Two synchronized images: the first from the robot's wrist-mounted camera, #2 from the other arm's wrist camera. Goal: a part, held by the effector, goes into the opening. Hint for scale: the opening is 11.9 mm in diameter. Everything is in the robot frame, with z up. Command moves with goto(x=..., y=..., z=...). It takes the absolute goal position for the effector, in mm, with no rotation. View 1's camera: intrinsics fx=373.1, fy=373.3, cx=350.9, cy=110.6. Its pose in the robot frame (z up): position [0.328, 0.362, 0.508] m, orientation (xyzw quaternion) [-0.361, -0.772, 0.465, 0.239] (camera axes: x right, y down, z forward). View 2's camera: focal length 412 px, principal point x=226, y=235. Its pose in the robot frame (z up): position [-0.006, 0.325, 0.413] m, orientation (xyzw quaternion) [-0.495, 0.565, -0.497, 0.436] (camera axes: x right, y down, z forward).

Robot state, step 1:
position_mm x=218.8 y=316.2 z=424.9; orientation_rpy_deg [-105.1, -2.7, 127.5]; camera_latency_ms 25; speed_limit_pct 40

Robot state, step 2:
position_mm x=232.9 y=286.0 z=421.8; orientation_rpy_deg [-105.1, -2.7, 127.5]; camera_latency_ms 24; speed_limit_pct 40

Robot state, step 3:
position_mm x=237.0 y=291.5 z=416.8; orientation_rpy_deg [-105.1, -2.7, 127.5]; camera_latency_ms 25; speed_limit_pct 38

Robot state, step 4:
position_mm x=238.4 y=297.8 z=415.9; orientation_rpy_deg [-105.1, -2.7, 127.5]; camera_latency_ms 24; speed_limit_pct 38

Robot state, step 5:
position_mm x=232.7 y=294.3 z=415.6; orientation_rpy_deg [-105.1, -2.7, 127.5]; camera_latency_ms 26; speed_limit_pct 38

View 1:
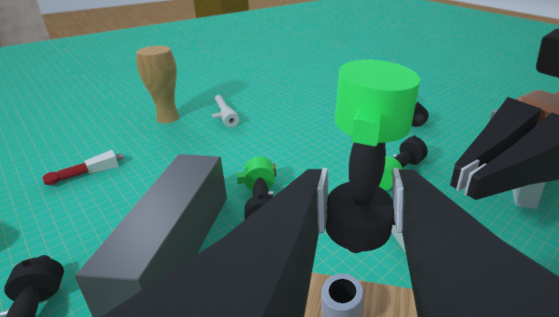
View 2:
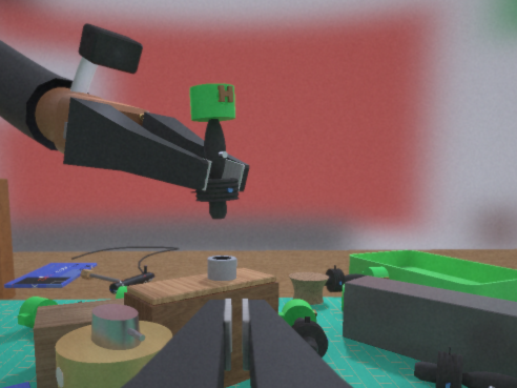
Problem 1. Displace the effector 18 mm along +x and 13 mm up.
goto(x=250.7, y=294.3, z=428.6)
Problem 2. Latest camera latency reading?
26 ms
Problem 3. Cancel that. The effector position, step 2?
x=232.9 y=286.0 z=421.8
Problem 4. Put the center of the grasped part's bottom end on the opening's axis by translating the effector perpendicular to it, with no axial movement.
goto(x=236.9, y=291.8, z=415.6)
